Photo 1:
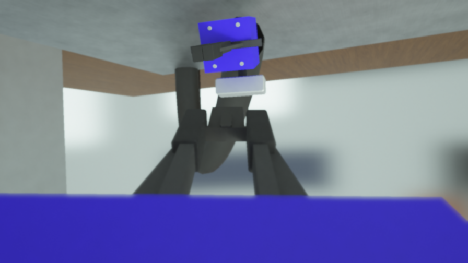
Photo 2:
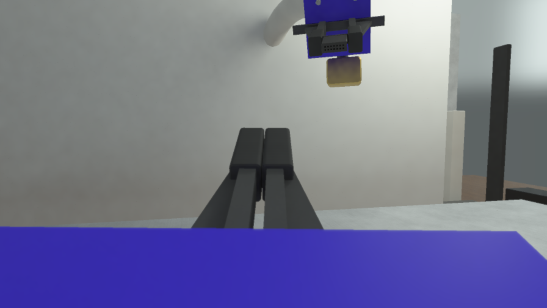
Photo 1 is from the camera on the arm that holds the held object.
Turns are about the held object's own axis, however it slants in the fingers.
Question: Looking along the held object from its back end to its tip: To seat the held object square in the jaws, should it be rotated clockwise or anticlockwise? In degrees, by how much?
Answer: 0°
